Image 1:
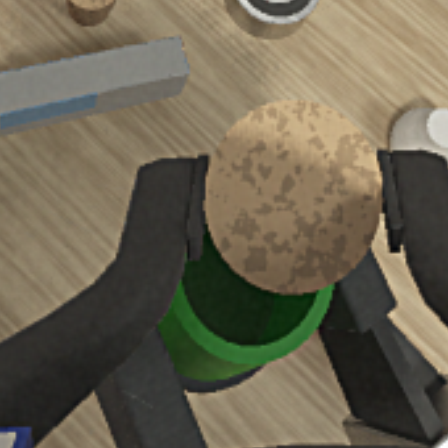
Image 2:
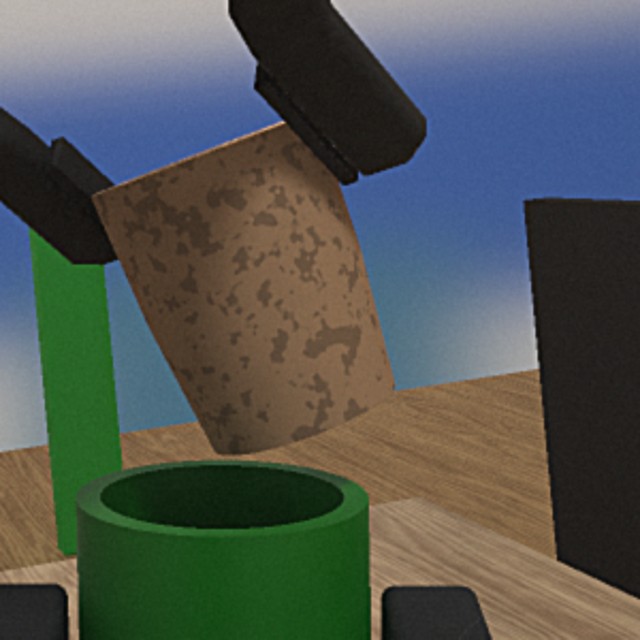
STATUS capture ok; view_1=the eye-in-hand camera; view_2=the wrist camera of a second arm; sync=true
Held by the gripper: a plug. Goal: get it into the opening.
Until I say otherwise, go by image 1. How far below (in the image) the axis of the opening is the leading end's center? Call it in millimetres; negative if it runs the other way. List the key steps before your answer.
Leading end at (294, 202), opening at (252, 261)
Gap along the axis ≈ 6.5 mm
Pushed straight in, it lands at (282, 212)
Its miss has a component of 51.8 px up in the image
Scale that way ≈ 6.93 px/mm
Offset = 51.8 / 6.93 = 7.5 mm
Answer: -7.5
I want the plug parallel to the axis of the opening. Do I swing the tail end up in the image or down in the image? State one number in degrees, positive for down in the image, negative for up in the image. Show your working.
Leading end at (294, 202)
20 mm back along its center line: (293, 195)
If it were straight, that would be at (336, 167)
The difference has a component of 28.9 px down in the image
At about 7.72 px/mm, that's 28.9 / 7.72 = 3.7 mm
Its tail end leans asin(3.7 / 20) = 11° that way, so its leading end points up in the image
Answer: -11
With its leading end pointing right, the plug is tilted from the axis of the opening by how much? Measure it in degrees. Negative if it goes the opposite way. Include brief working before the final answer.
Leading end at (294, 202)
20 mm back along its center line: (293, 195)
If it were straight, that would be at (336, 167)
The difference has a component of 40.3 px left
At about 7.03 px/mm, that's 40.3 / 7.03 = 5.7 mm
Its tail end leans asin(5.7 / 20) = 17° that way, so its leading end points right
Answer: 17
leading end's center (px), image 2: (303, 415)
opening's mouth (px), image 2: (221, 494)
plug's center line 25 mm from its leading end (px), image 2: (208, 169)
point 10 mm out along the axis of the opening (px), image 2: (219, 386)
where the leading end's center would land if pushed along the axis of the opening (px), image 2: (304, 484)
